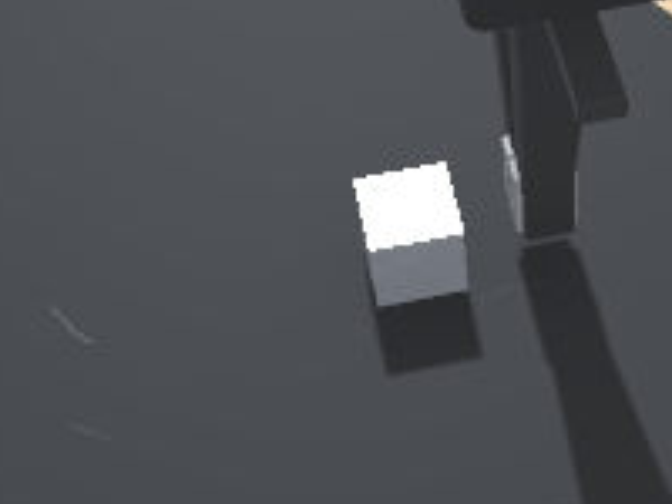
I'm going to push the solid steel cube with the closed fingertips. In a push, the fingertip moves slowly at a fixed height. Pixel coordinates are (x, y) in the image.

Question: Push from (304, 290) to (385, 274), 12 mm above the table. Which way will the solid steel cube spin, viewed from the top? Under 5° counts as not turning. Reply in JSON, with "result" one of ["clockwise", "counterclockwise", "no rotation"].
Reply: {"result": "counterclockwise"}
